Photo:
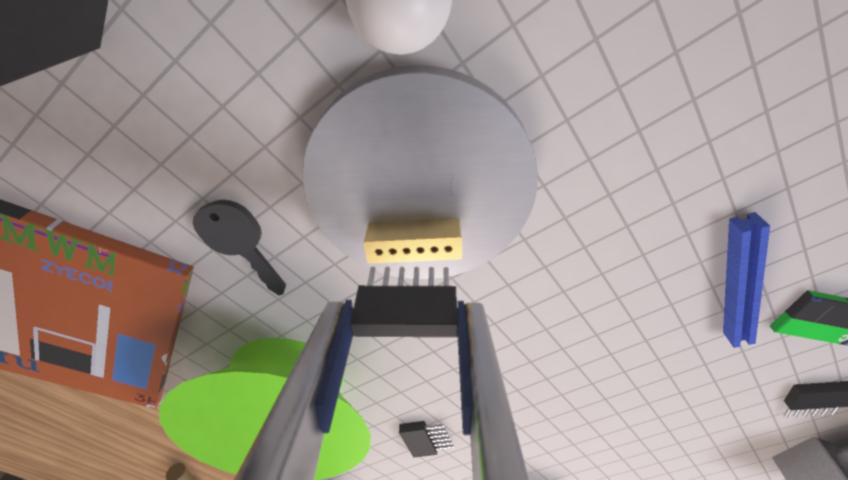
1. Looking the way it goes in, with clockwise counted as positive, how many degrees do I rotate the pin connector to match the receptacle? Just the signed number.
-3

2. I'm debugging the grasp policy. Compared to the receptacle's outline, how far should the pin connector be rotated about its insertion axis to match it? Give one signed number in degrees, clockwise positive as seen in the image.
-3°

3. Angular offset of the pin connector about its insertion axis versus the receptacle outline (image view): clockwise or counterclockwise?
clockwise

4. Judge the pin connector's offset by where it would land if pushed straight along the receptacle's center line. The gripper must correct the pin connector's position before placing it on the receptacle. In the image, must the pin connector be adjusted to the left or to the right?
To the right

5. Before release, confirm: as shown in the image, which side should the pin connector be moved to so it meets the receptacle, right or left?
Right

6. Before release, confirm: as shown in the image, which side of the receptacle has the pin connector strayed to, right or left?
Left
